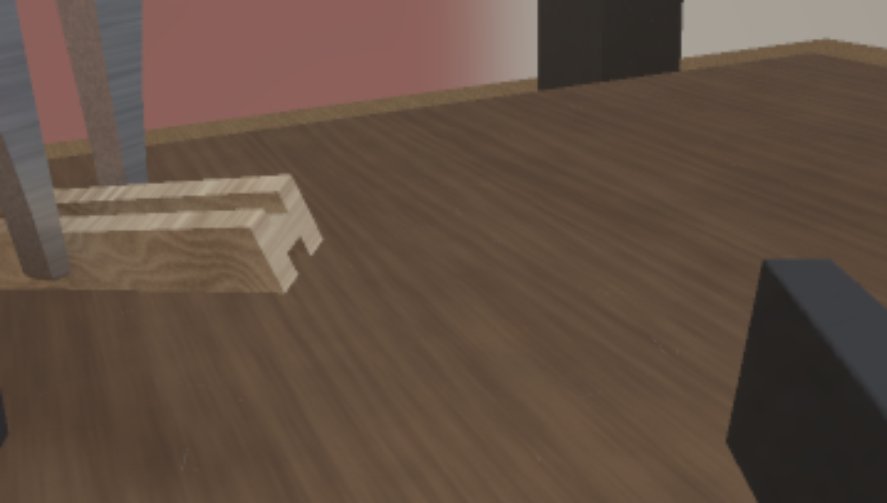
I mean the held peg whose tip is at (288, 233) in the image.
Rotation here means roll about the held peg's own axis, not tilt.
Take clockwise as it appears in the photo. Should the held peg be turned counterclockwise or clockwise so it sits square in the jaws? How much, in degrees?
clockwise, 20.9°
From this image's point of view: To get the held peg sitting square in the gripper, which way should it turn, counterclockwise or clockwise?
clockwise
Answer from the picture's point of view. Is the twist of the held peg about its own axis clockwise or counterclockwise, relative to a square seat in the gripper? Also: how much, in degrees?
counterclockwise, 20.9°
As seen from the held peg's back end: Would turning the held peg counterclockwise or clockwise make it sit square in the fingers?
counterclockwise
